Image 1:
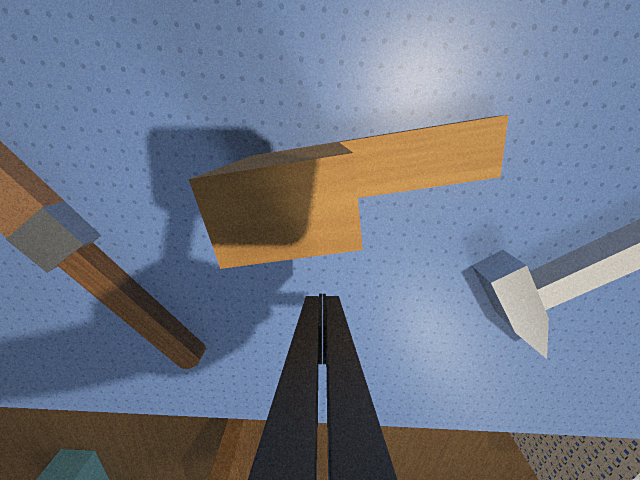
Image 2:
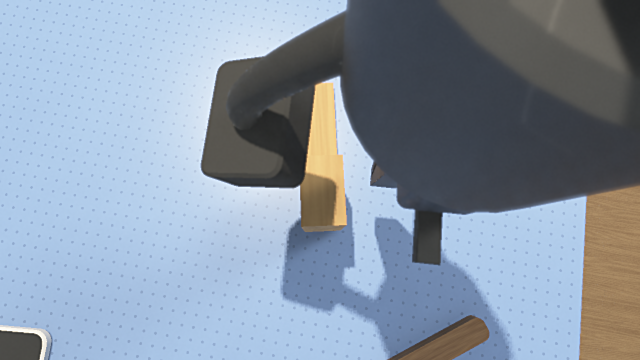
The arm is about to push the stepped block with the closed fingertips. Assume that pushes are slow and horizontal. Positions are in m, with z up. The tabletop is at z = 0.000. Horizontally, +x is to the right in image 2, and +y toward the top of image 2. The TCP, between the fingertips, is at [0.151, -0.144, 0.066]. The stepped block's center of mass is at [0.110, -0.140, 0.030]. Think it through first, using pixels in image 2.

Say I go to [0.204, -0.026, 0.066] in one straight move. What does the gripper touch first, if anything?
Path of the gripper's tip: [382, 178] to [451, 19]
Height above the table: 0.066 m to 0.066 m
Nothing is in the way.
Answer: Nothing
